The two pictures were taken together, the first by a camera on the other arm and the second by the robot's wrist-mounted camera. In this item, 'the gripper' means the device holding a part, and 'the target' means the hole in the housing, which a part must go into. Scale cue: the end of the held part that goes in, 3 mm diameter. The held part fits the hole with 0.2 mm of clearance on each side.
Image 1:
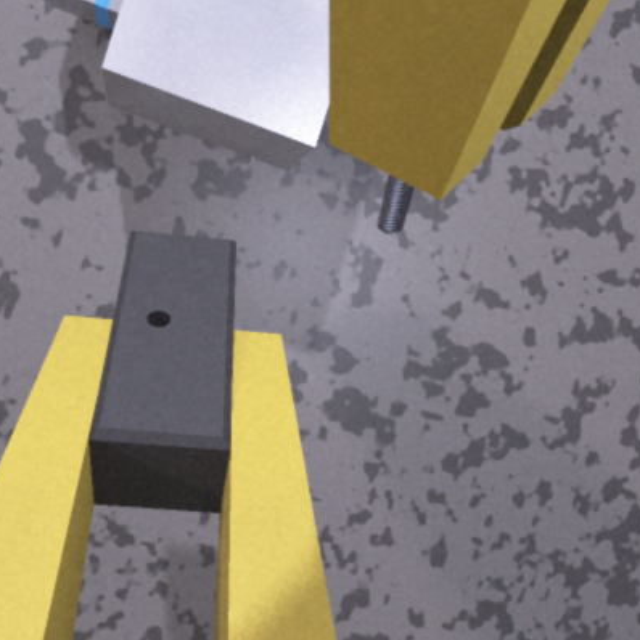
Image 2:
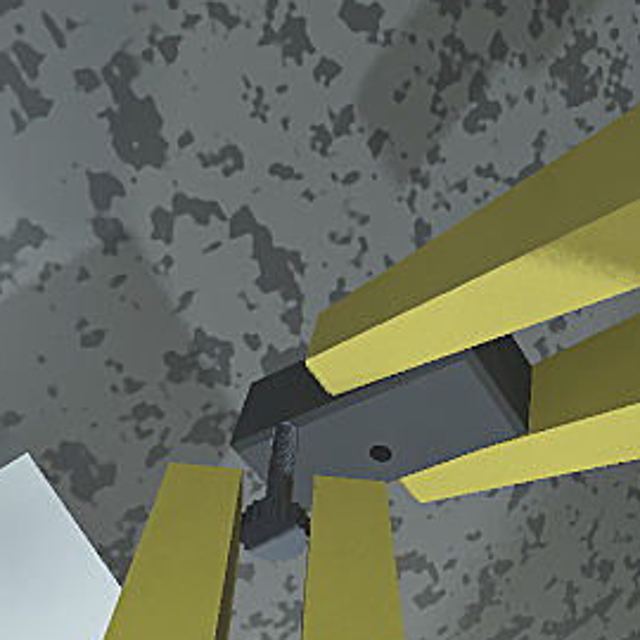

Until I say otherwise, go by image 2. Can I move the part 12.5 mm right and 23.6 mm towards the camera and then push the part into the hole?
Not yet. That move goes the wrong way. Tilt the part's rear end 7° left, pivoting on its tip. Move the part 12.5 mm right and 23.6 mm away from the camera. Then slide it straight in.
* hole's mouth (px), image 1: (158, 318)
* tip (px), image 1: (389, 226)
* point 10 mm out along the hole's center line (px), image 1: (160, 263)
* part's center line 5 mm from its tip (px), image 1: (399, 190)
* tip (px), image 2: (285, 431)
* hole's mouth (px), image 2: (380, 453)
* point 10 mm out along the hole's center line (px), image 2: (370, 501)
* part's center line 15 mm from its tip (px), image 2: (275, 529)
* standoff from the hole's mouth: 24.7 mm
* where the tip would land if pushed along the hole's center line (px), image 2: (324, 305)
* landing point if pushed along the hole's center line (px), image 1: (341, 374)

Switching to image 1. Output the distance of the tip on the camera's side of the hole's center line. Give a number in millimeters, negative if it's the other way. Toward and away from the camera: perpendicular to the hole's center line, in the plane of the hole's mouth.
4.8

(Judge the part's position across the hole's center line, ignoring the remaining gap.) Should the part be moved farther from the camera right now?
Yes

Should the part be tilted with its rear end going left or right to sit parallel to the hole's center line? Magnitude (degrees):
right, 4°
